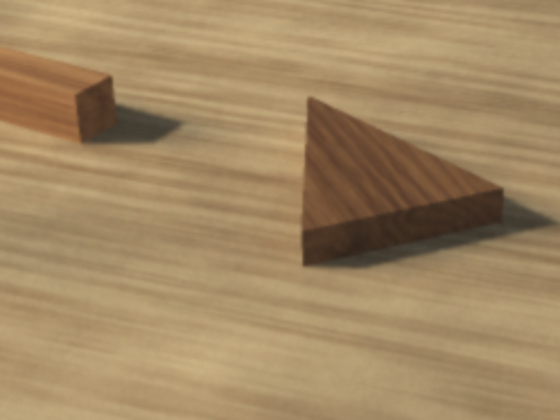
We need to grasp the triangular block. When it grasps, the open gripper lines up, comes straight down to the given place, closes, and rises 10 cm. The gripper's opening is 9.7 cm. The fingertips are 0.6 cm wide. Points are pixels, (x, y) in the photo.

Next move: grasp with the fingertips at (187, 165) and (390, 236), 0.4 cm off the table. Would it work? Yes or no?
No
